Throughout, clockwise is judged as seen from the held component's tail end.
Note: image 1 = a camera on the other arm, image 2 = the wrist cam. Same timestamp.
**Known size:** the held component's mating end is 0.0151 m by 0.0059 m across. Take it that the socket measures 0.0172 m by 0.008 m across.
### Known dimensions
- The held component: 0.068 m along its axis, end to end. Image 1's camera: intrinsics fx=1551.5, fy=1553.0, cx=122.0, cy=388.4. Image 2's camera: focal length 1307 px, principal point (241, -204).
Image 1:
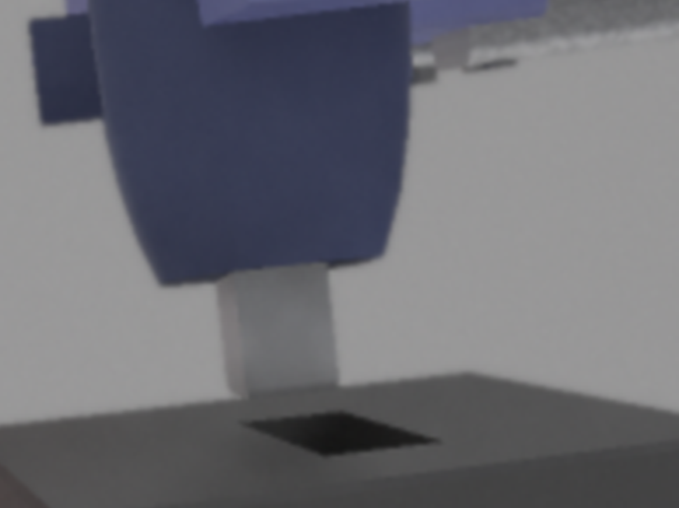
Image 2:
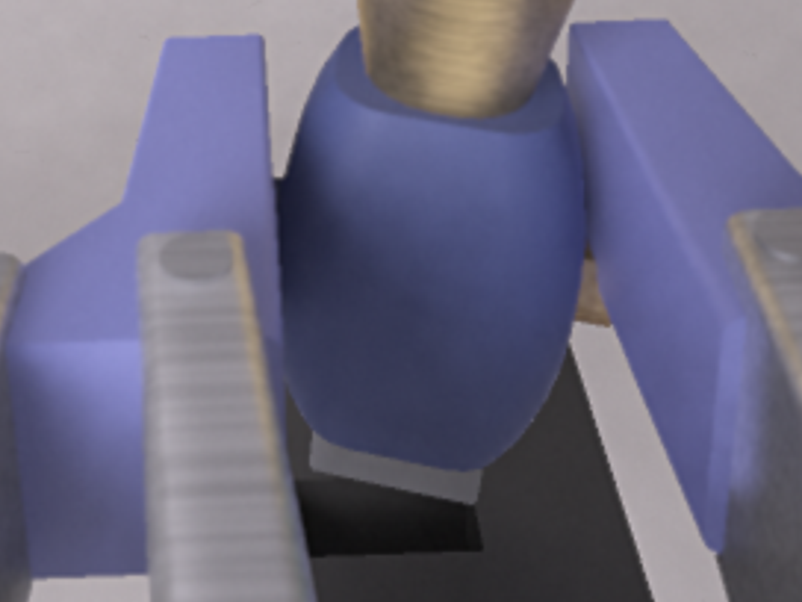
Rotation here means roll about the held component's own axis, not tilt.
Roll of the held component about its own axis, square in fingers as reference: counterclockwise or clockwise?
Clockwise
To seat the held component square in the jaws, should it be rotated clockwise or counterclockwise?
Counterclockwise
